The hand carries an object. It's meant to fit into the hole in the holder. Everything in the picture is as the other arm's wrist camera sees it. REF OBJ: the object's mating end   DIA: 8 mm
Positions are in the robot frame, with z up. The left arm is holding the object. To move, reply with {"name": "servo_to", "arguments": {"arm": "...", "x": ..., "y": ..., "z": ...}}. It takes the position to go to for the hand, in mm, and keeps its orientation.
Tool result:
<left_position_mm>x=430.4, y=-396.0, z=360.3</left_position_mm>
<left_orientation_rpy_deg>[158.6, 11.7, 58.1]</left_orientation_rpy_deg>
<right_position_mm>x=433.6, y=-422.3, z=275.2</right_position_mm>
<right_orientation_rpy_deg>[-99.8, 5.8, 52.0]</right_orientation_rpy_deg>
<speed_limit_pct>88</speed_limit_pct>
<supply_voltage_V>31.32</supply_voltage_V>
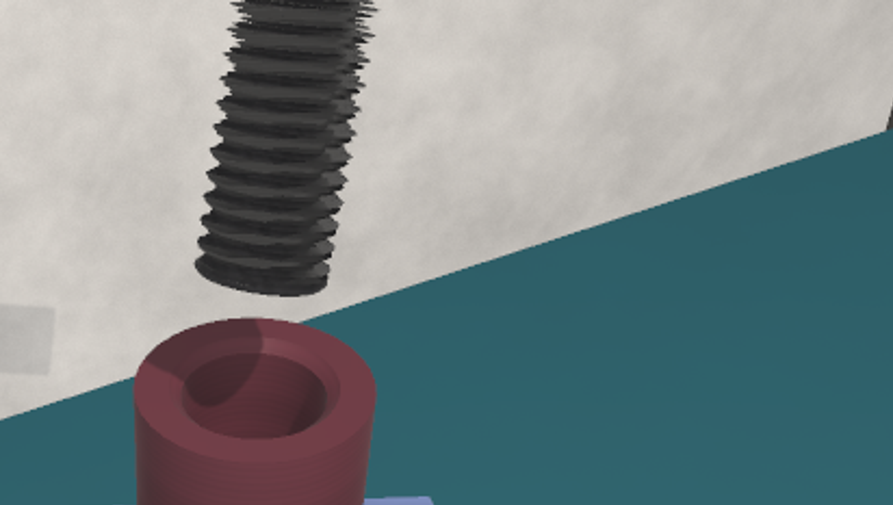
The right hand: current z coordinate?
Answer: 275.2
